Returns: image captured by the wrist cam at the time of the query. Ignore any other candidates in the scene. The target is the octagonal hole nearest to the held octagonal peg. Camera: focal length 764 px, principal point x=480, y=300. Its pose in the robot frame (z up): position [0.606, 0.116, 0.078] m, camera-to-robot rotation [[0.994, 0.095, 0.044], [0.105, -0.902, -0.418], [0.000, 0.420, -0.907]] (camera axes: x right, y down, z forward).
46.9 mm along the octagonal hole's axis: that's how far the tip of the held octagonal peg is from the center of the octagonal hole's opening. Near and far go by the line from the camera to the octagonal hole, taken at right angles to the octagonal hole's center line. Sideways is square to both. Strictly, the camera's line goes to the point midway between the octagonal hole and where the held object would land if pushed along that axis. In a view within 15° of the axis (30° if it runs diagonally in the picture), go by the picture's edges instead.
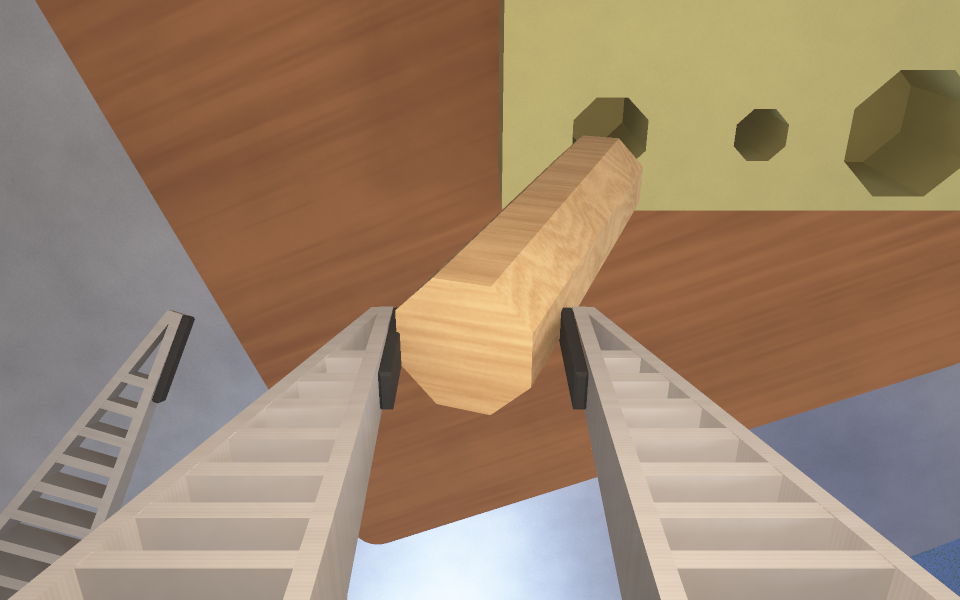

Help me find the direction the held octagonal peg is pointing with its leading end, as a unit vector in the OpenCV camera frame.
[0.35, -0.41, 0.84]

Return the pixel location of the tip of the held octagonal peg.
x=597, y=179

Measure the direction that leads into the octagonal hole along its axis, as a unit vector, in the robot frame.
[0.00, 0.00, -1.00]

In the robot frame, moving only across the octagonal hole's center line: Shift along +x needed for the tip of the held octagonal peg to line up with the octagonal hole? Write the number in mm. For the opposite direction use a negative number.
+10.3

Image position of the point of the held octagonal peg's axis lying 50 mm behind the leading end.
x=549, y=239

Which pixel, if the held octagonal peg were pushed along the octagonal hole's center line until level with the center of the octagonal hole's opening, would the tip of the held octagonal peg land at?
x=578, y=141

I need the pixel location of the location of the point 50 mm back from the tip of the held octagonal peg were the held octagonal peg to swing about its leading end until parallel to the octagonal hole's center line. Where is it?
x=629, y=241

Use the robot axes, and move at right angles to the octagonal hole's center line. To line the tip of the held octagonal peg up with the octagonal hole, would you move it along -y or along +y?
+y

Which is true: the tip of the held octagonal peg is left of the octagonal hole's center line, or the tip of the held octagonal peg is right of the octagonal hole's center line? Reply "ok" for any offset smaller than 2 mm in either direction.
left

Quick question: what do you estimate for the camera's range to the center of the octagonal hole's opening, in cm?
26.8 cm

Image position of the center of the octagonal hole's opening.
x=609, y=135

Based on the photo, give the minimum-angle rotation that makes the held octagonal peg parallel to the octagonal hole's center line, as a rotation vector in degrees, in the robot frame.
[-3, 20, 0]

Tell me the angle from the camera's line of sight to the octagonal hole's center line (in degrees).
16 deg

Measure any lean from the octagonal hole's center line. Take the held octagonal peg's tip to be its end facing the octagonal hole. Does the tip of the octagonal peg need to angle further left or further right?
Further left

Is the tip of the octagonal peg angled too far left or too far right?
Too far right

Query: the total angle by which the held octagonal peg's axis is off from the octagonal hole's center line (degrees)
20 deg

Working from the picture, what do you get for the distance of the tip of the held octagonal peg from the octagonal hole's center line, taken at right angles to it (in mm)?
10.7 mm
